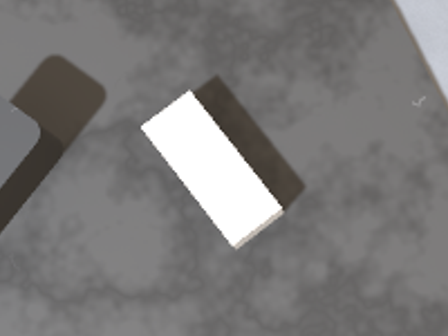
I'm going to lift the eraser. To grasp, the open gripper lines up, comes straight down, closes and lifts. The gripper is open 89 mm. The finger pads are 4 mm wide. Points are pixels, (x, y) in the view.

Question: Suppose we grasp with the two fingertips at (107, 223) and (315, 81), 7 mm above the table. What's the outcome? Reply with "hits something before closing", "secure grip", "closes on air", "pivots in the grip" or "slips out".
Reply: secure grip
